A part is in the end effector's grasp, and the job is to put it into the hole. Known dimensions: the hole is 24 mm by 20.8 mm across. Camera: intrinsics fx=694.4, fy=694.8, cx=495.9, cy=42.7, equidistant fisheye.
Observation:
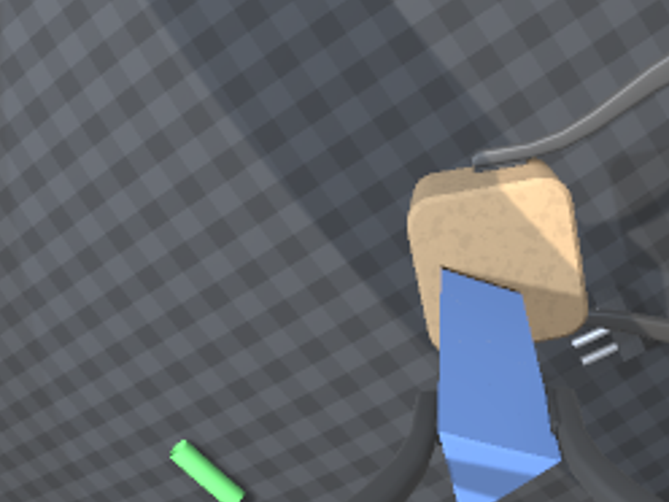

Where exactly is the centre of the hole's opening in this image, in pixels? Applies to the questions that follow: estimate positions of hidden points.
(472, 300)

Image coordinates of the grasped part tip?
(472, 301)

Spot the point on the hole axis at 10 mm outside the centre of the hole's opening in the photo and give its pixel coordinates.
(474, 313)

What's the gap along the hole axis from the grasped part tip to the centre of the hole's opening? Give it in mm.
1 mm

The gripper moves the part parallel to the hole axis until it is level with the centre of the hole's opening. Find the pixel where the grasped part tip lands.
(472, 300)

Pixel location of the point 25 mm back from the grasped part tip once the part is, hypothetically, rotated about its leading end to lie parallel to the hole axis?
(476, 338)

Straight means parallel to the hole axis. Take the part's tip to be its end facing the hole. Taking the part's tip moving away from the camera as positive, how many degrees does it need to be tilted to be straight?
5°
